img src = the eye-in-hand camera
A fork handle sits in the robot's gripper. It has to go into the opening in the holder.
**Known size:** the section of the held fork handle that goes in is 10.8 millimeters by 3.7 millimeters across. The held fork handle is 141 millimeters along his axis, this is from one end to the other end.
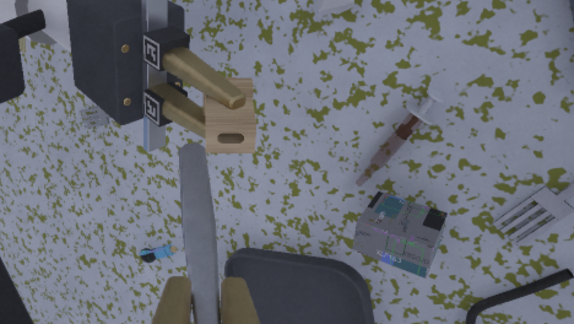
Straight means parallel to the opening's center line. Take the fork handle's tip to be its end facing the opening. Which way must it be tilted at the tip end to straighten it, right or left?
right
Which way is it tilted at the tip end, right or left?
left
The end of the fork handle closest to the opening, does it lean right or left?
It leans left.
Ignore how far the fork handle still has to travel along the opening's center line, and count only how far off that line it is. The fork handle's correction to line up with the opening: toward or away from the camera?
Away
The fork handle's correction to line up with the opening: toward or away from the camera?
Away
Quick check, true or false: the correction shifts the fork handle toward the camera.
False
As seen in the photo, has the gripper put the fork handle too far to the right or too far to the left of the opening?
It has put it too far to the left.
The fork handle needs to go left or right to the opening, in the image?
Right
